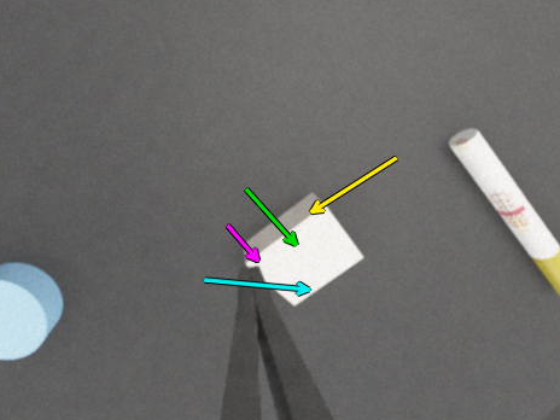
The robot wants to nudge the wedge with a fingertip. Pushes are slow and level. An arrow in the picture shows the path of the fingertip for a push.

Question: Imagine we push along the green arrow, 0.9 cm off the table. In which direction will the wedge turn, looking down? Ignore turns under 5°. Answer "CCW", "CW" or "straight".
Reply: straight
